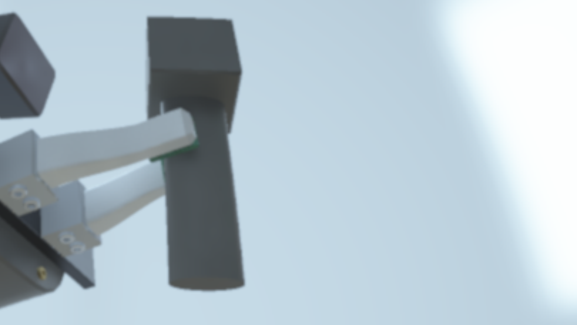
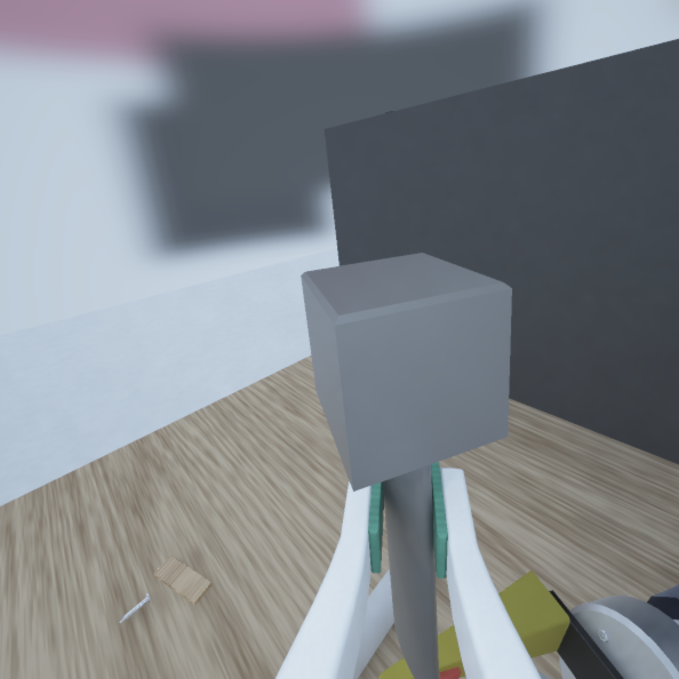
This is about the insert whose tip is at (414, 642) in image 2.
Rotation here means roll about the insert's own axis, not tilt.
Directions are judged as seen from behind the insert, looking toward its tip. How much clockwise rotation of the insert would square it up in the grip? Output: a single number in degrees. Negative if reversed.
25

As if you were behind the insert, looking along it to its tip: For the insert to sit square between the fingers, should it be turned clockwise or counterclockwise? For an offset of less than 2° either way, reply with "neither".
Clockwise

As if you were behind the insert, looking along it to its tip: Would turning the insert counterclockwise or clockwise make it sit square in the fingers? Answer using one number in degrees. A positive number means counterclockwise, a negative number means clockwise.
-25

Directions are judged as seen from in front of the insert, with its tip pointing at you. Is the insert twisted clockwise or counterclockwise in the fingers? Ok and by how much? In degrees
Clockwise, 25°

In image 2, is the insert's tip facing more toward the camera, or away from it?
Away
